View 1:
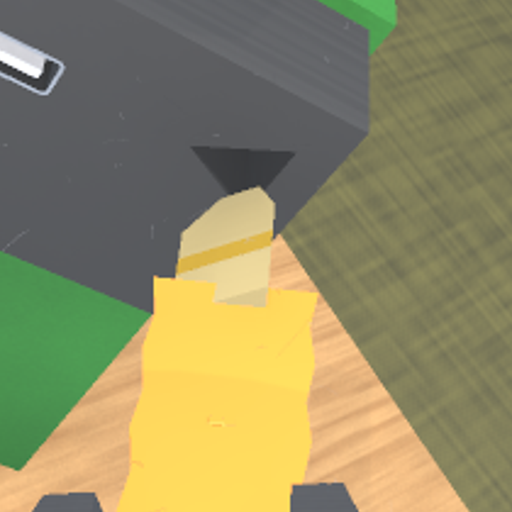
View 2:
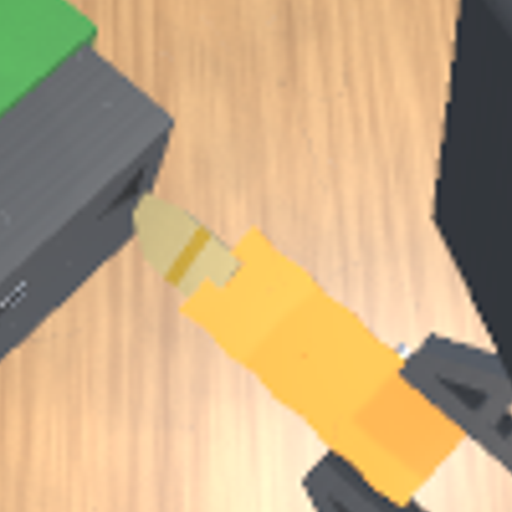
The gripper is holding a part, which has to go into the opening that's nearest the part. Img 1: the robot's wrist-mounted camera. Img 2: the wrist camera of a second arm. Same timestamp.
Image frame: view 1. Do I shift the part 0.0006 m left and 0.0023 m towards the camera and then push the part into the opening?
Not yet. Tilt the part's tail end 3° away from the camera, pivoting on its tip. Roll it 27° clockwise, as seen from its tail end. Then make that move, and slide it straight in.
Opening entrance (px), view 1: [243, 171]
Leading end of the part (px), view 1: [245, 201]
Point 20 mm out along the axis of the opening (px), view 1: [232, 293]
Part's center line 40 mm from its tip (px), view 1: [219, 459]
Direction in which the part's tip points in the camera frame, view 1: [0.01, -0.76, 0.65]
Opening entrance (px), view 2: [127, 192]
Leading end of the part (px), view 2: [143, 201]
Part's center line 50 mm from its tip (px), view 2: [366, 401]
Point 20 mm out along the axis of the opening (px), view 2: [216, 271]
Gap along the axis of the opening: 0.0026 m
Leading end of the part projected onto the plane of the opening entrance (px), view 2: [131, 190]
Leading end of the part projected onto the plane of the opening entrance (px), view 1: [246, 186]
